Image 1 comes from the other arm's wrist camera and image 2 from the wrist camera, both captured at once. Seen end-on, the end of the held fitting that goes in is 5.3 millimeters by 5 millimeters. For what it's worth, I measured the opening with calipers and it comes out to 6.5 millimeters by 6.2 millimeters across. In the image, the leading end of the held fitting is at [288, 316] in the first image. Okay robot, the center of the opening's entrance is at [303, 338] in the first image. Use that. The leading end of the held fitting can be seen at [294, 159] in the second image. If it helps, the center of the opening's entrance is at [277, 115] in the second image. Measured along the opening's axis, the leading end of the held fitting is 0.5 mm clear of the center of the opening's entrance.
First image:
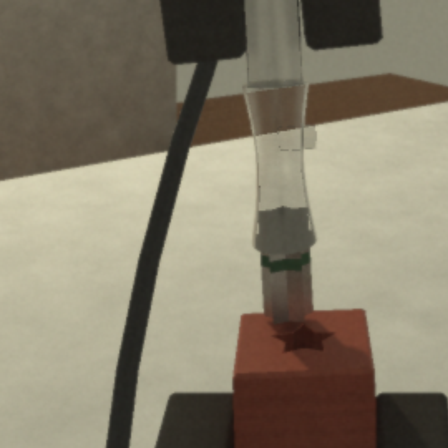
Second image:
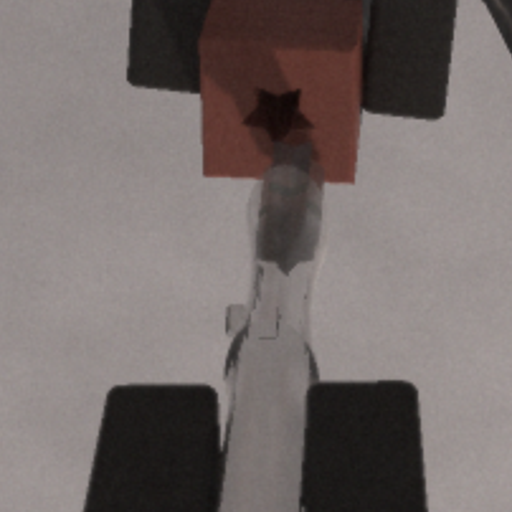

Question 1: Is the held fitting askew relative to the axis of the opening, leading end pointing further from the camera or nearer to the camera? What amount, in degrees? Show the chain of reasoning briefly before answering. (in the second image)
If it were straight, the held fitting would be seen about 33° from end-on
It's seen about 40° from end-on
Its tail end leans 40 - 33 = 7° further from the camera, so its leading end points nearer to the camera
=> Nearer, 7 deg
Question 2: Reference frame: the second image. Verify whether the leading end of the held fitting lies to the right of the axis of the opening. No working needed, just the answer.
Yes
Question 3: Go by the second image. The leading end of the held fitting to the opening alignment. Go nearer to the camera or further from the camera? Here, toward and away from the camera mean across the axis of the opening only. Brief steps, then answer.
The second image: leading end at [294, 159], opening at [277, 115]
The first image: leading end at [288, 316], opening at [303, 338]
Let g be the gap along the axis, d the offset away from the second image's camera, and s the offset to the right in the second image
s ≈ 2.2 mm
In the second image it looks 3.5 mm out along the axis: 0.53 g + 0.85 d - 0.01 s = 3.5
In the first image it looks 2.3 mm out along the axis: 0.9 g + 0.44 d + 0.08 s = 2.3
Solving: g = 0.5 mm, d = 3.8 mm
=> Nearer
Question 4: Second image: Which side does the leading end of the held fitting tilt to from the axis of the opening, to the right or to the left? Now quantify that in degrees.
Left, 3 deg
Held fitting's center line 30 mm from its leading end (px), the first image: [272, 31]
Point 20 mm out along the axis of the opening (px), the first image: [298, 147]
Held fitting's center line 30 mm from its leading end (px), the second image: [266, 443]
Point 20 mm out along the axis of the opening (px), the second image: [248, 256]
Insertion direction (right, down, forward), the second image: [0.08, -0.38, 0.92]
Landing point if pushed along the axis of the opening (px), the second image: [295, 156]
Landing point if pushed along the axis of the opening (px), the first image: [289, 321]
